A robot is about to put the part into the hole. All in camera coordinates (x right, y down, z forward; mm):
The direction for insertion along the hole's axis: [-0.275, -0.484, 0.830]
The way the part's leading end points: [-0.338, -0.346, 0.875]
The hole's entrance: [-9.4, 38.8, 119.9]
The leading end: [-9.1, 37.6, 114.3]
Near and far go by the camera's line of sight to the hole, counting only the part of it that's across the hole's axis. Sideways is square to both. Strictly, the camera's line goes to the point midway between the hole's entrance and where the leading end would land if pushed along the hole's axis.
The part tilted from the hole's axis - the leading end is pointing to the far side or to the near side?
far side

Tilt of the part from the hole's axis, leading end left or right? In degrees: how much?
5° left

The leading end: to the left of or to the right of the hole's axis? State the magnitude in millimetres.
0 mm

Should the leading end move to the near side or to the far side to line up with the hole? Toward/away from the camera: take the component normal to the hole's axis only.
far side
